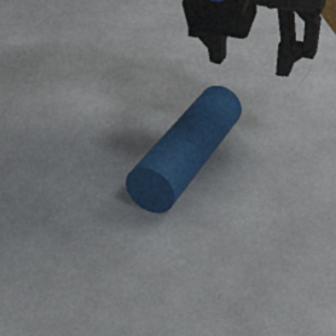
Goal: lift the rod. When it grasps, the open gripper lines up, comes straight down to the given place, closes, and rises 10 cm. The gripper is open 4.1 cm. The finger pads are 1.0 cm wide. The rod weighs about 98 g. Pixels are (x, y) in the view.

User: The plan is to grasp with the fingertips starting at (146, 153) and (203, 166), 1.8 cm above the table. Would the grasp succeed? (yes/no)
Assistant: yes
